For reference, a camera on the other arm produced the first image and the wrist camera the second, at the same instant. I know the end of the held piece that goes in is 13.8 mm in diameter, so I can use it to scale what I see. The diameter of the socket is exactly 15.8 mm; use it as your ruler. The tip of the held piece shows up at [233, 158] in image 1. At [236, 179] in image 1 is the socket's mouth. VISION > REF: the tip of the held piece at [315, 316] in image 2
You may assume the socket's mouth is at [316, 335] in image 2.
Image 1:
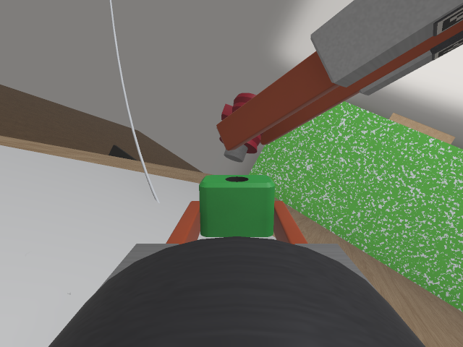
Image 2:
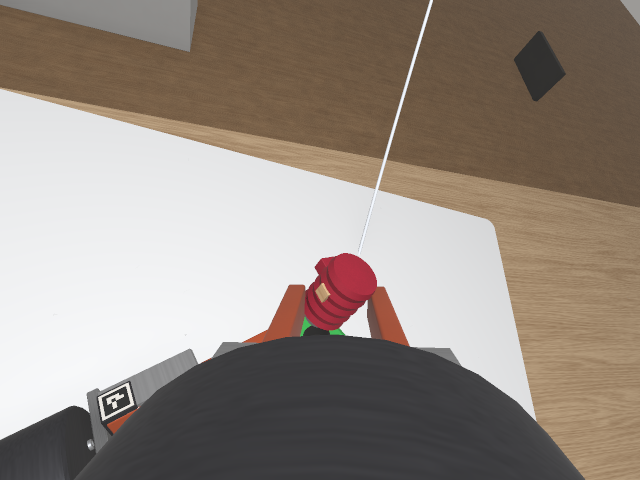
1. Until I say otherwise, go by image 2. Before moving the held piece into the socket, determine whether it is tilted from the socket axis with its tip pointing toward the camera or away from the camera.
Away
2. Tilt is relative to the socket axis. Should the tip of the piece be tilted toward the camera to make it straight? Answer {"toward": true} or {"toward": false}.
{"toward": true}
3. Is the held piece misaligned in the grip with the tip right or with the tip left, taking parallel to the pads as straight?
Left
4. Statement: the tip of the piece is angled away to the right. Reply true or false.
false
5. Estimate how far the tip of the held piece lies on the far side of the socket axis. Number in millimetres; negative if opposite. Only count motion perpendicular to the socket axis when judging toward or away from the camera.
3
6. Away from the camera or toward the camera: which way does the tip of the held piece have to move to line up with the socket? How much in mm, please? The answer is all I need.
Toward, 3 mm
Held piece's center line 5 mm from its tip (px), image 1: [235, 151]
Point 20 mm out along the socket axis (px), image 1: [236, 149]
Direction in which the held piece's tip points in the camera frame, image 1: [-0.33, 0.93, -0.17]
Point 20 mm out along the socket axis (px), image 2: [315, 313]
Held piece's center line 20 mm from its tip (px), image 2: [333, 297]
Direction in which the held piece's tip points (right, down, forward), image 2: [-0.49, 0.63, 0.60]
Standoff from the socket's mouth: 14 mm
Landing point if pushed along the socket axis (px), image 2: [316, 332]
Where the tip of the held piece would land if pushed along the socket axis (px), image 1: [233, 178]
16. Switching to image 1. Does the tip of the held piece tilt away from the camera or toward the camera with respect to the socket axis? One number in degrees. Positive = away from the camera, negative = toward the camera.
-23
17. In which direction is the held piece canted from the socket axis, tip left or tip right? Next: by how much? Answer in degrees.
Left, 20°
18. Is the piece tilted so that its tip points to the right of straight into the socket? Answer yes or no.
no
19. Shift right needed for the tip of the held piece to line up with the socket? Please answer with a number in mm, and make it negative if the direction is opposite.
2
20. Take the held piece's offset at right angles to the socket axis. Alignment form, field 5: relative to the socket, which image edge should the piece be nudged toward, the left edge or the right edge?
Right edge
